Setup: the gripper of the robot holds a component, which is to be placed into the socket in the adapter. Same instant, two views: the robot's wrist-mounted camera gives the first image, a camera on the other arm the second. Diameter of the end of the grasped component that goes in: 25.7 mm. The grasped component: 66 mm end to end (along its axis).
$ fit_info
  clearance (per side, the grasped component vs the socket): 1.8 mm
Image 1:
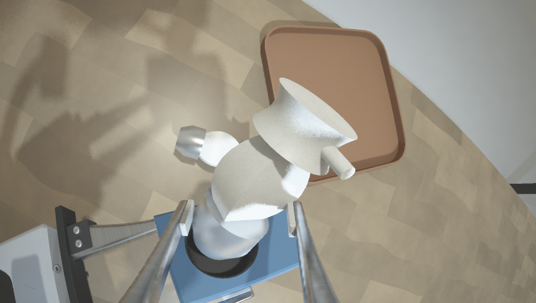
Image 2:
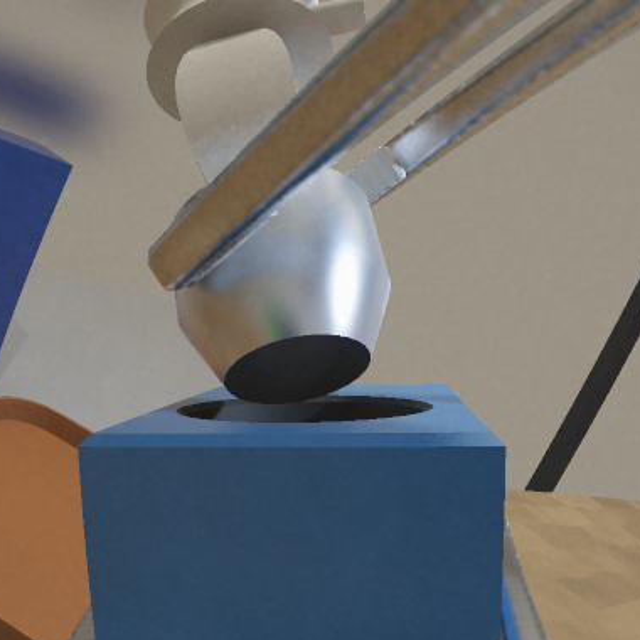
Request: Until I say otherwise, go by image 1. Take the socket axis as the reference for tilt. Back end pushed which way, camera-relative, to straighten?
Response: Toward the camera.
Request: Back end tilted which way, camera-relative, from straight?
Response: Away from the camera.
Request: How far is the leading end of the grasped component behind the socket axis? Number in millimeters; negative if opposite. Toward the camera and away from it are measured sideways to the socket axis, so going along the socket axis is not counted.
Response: -3.0
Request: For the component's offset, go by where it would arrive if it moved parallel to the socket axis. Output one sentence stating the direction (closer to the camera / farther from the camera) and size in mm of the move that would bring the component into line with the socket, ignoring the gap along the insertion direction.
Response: Move it 3.0 mm farther from the camera.
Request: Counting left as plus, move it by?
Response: -3.4 mm
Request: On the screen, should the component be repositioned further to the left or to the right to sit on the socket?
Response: It should be repositioned further to the right.
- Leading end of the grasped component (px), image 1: [212, 241]
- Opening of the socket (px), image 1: [222, 241]
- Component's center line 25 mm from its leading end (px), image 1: [245, 200]
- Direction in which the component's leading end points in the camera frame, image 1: [-0.56, 0.73, 0.39]
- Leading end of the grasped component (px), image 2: [298, 372]
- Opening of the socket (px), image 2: [304, 406]
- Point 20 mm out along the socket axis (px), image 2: [302, 239]
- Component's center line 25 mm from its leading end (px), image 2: [265, 201]
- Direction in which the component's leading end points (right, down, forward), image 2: [0.21, 0.90, -0.38]
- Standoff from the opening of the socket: 4.4 mm
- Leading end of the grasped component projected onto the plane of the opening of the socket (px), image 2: [298, 410]
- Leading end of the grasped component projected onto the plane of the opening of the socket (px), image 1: [211, 244]
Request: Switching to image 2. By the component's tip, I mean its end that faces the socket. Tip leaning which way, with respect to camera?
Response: Toward the camera.
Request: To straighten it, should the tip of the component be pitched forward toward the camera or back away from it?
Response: The tip should be pitched back away from the camera.
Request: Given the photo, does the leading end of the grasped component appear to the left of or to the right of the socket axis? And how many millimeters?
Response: 0.7 mm left
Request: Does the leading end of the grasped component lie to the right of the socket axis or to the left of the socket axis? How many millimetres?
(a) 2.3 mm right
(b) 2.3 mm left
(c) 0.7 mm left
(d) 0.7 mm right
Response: c
